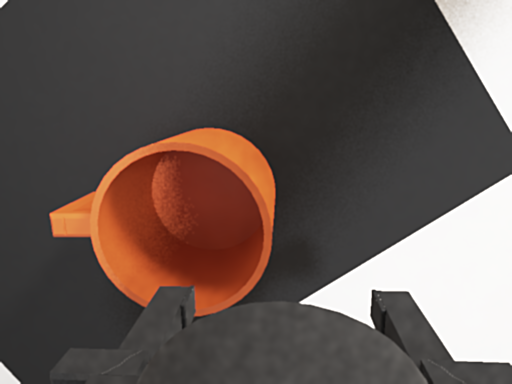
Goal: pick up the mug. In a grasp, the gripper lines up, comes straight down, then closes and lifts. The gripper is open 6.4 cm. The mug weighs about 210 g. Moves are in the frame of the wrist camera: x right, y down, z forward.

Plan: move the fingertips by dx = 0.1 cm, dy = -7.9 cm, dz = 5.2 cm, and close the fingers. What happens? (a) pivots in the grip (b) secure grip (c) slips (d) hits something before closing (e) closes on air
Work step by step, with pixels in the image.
Open fingertips: [212, 115] and [340, 114]
Their height above the table: 4.6 cm
Way in: clear.
Between the pads: nothing. They close 0.6 cm to the side of it.
Answer: e

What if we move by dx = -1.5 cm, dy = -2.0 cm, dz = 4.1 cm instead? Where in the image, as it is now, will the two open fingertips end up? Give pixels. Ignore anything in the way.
[177, 232] and [311, 234]

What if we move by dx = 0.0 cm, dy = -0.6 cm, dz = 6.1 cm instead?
[213, 255] and [335, 256]

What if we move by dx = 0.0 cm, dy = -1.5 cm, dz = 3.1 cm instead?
[206, 246] and [349, 247]

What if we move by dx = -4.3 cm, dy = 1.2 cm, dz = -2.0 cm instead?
[50, 353] and [249, 359]

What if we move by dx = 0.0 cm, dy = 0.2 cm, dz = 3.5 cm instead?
[207, 282] and [347, 285]

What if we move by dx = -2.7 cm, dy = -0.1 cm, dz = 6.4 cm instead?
[164, 263] and [283, 265]

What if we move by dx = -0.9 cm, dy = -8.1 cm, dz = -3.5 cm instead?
[143, 44] and [375, 39]

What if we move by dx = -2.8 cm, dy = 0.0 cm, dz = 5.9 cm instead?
[160, 267] and [281, 269]
